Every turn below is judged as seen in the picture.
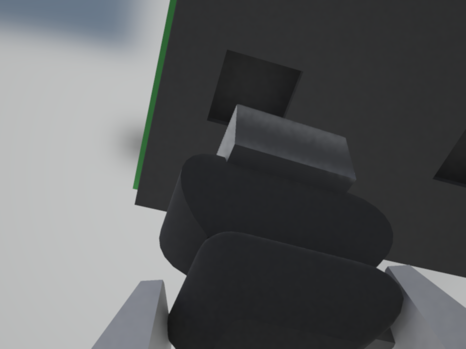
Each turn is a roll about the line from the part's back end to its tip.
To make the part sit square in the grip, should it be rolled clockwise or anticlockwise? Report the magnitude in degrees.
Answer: Anticlockwise, 20.4°
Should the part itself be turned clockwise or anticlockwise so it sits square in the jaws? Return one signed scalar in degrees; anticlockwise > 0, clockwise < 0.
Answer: 20.4
